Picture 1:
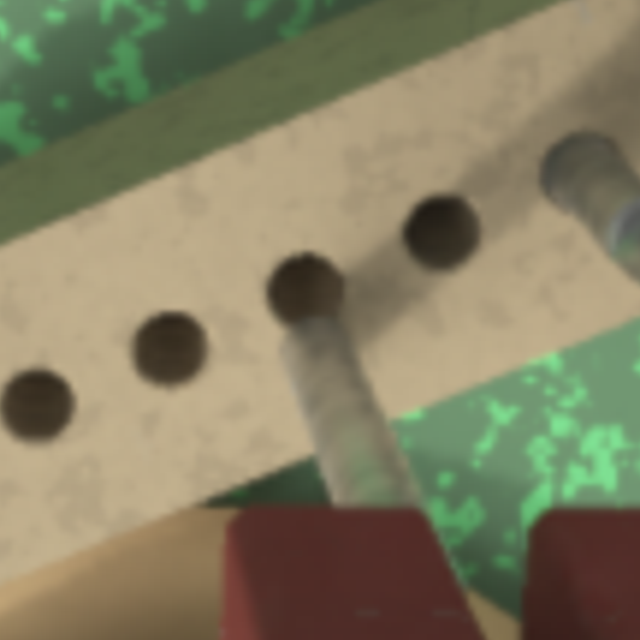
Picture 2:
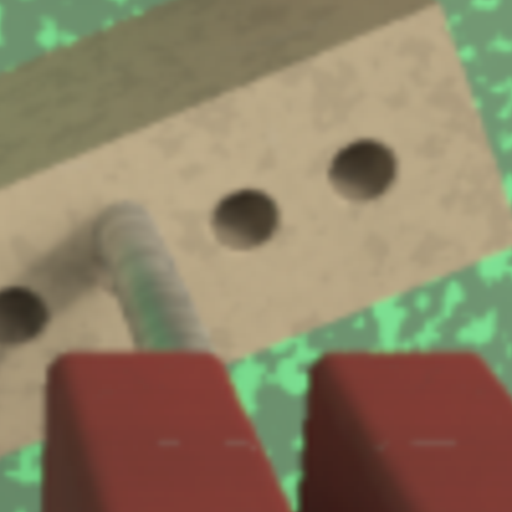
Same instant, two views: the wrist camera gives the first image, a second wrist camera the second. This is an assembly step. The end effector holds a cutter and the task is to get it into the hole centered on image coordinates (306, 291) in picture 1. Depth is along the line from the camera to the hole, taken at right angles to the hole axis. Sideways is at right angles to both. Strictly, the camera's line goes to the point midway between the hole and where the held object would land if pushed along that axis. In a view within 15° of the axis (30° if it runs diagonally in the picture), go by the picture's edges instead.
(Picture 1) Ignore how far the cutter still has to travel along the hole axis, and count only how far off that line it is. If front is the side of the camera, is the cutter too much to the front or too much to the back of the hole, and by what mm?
Too much to the back, 3 mm.
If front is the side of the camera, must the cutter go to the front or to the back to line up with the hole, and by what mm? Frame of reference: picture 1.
To the front, 3 mm.
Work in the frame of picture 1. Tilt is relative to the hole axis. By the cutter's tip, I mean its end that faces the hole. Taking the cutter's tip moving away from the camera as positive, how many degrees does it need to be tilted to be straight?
3°
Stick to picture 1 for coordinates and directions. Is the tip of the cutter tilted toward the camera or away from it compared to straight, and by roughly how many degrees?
Toward the camera, 3°
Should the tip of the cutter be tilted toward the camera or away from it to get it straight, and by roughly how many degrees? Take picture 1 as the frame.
Away from the camera, 3°
